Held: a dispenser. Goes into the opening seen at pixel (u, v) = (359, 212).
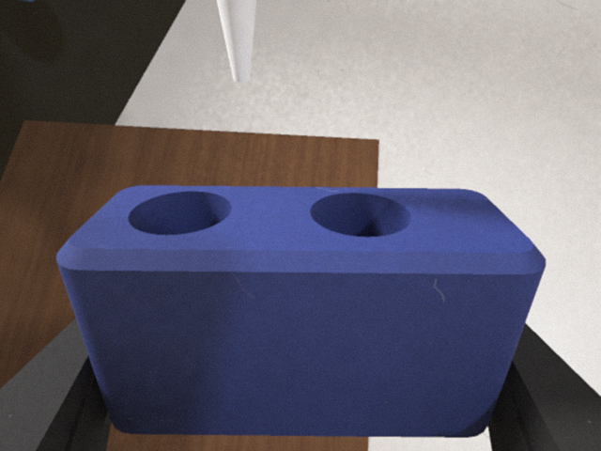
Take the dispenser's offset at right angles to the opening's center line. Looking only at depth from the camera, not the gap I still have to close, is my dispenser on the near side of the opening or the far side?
It's on the far side.

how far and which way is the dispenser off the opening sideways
17.1 mm left
